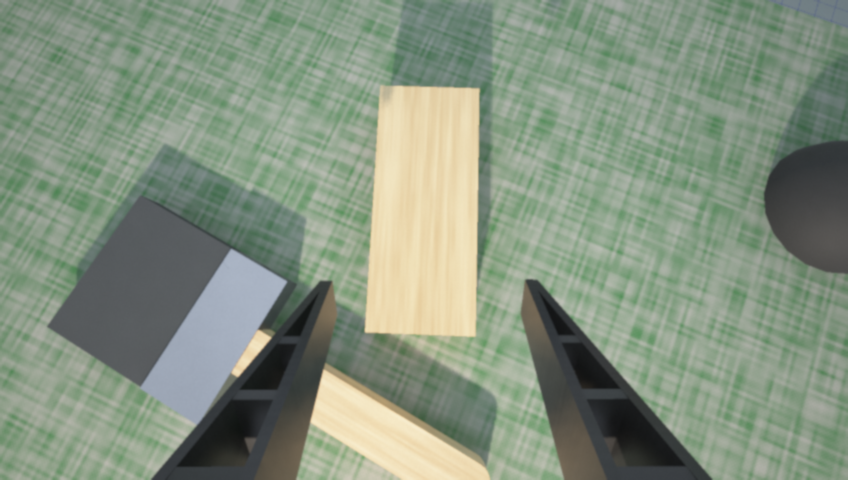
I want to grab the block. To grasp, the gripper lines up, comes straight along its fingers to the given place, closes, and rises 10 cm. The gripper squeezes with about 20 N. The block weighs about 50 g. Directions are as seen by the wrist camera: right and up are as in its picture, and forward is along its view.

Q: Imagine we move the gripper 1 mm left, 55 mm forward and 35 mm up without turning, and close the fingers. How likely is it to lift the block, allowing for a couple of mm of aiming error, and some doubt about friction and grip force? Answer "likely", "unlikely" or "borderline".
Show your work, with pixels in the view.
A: Open fingertips: [362, 191] and [488, 190]
Their height above the table: 11 mm
Way in: clear.
The fingers overlap it by 20 mm from their tips.
Width at the pads: 39 mm
Once gripped, the pads press on it head-on.
Weight: about 50 g
Center of mass: [425, 211]
The pads can hold that.
Answer: likely
